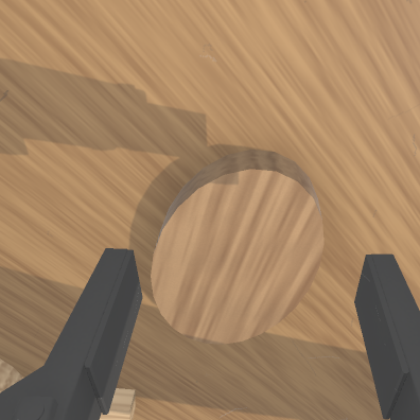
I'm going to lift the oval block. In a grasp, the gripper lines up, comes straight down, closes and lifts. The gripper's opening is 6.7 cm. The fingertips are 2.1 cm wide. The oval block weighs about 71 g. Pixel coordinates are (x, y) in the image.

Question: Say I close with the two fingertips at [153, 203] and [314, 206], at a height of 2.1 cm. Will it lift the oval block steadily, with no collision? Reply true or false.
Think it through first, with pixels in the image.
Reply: Way in: clear.
Between the pads: nothing. They close 0.5 cm short of it.
Answer: false
